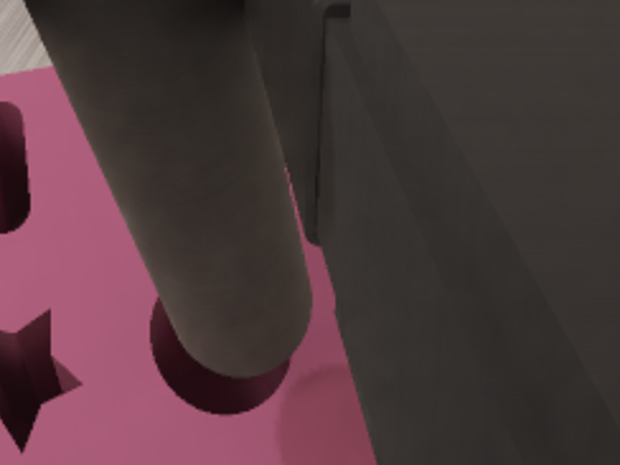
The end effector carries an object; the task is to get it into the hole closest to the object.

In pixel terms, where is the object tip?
(239, 295)

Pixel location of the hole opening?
(220, 332)

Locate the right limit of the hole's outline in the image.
(293, 337)

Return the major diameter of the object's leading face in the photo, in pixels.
155 px

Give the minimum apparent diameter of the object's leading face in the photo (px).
143 px

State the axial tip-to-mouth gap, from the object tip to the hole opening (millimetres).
13 mm

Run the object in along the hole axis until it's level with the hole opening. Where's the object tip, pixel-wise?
(238, 330)

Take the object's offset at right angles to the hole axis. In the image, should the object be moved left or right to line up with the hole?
Left

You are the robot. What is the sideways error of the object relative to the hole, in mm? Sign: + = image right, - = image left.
+3 mm

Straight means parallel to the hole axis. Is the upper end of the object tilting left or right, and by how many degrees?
Left, 8.1 degrees

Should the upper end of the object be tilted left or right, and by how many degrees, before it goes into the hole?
Right, 8.1 degrees

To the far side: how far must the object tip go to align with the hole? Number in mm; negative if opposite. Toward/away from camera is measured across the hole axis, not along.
0

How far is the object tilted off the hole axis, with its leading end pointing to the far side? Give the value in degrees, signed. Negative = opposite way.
0.9
